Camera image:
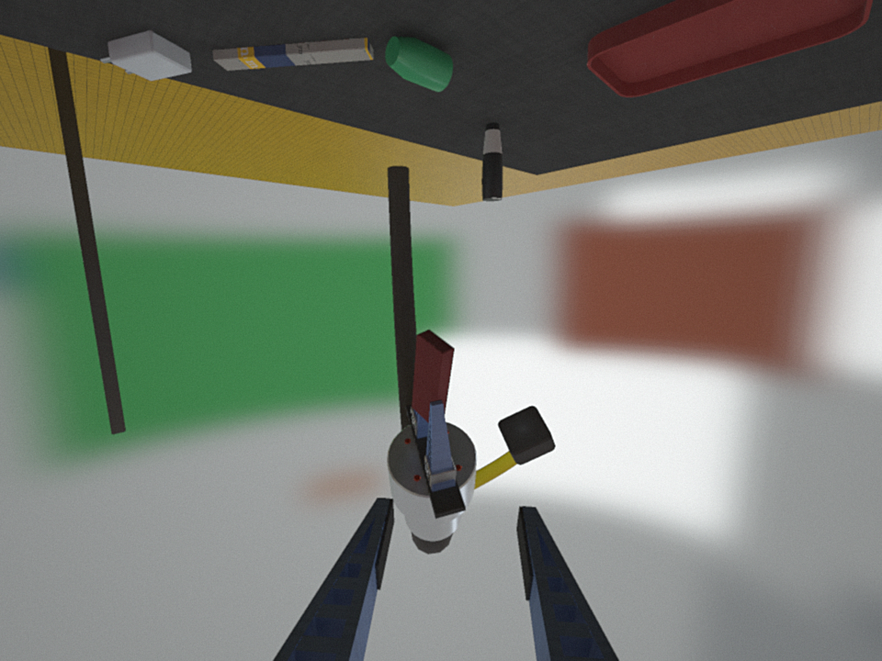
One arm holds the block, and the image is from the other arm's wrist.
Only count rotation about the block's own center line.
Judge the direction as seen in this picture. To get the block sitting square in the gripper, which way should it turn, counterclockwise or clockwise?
clockwise
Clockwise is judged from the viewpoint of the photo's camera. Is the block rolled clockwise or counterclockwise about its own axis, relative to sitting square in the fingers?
counterclockwise
